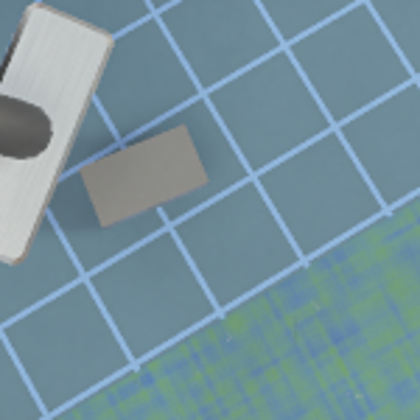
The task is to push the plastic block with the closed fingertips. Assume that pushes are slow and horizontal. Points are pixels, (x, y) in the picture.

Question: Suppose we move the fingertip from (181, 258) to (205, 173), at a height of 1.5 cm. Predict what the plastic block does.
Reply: It slides, and turns counterclockwise by about 25° (seen from above).
